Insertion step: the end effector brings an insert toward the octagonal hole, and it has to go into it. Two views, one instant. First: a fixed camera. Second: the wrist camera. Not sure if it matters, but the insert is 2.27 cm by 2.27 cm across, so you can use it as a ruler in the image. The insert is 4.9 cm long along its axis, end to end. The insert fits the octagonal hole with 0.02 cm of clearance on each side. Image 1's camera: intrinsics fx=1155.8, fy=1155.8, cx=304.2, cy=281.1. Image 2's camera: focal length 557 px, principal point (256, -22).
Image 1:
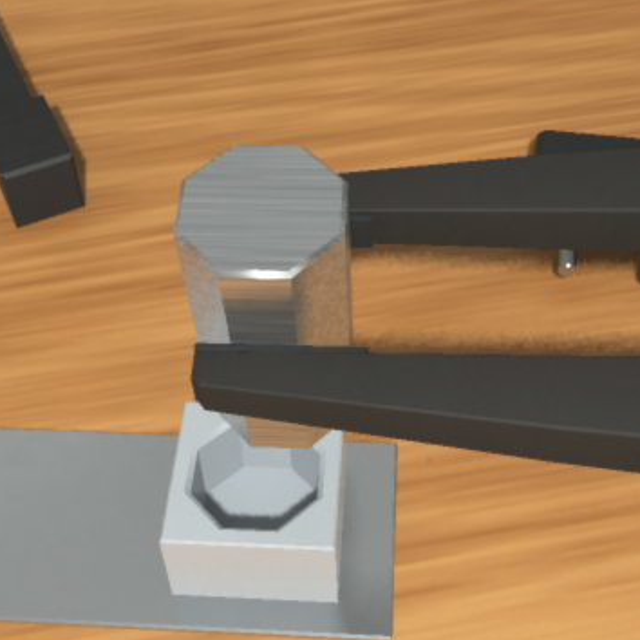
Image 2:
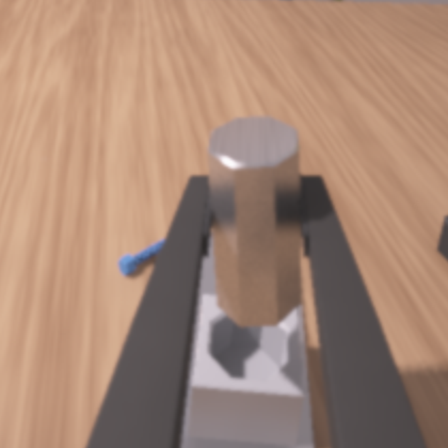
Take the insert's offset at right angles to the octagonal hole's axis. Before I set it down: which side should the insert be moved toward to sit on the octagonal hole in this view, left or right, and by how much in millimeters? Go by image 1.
Left, 6.7 millimeters

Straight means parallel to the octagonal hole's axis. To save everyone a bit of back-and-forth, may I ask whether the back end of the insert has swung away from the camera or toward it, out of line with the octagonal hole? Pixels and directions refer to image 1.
Toward

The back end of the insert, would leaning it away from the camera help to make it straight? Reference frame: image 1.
Yes

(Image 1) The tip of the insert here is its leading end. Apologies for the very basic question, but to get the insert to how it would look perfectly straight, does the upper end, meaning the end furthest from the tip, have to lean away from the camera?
Yes

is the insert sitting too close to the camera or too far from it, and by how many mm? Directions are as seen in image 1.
too close to the camera, 1.1 mm
